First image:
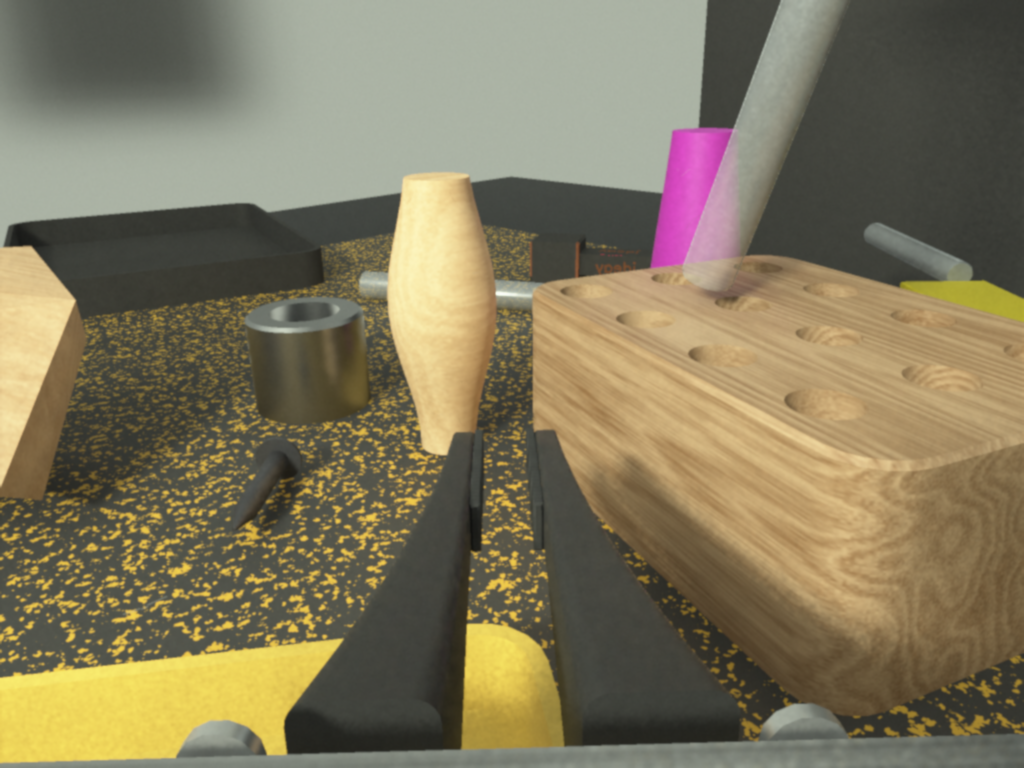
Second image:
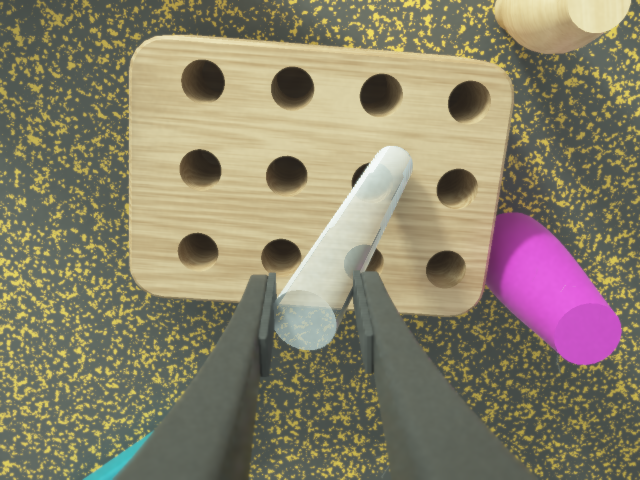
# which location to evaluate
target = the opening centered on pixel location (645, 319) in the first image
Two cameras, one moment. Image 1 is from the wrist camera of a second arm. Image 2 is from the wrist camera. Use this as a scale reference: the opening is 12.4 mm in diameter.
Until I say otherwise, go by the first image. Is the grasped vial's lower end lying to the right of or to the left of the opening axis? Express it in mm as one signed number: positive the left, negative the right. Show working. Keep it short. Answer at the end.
Tip at (706, 280), opening at (645, 319)
Gap along the axis ≈ 5.0 mm
Pushed straight in, it lands at (704, 302)
Its miss has a component of 57.2 px to the right
Scale that way ≈ 4.72 px/mm
Offset = 57.2 / 4.72 = 12.1 mm
Final answer: -12.1
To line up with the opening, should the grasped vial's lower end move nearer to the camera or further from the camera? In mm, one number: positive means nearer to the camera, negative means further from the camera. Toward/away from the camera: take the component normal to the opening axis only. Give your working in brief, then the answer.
Tip at (706, 280), opening at (645, 319)
Gap along the axis ≈ 5.0 mm
Pushed straight in, it lands at (704, 302)
Its miss has a component of 19.3 px further from the camera
Scale that way ≈ 1.3 px/mm
Offset = 19.3 / 1.3 = 14.8 mm
Final answer: 14.8
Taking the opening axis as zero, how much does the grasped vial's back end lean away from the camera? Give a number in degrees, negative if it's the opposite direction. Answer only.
-8
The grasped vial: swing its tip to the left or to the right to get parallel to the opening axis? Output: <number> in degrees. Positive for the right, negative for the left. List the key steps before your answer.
Tip at (706, 280)
50 mm back along its center line: (798, 42)
If it were straight, that would be at (725, 32)
The difference has a component of 72.0 px to the right
At about 5.41 px/mm, that's 72.0 / 5.41 = 13.3 mm
Its back end leans asin(13.3 / 50) = 15° that way, so its tip points to the left
Final answer: 15
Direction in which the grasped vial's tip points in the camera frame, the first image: [-0.22, 0.82, 0.54]
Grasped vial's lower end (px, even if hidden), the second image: (393, 164)
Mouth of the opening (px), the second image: (381, 95)
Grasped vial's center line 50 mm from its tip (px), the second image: (356, 229)
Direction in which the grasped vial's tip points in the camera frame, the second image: [0.27, -0.39, 0.88]
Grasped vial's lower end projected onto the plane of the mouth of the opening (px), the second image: (391, 161)
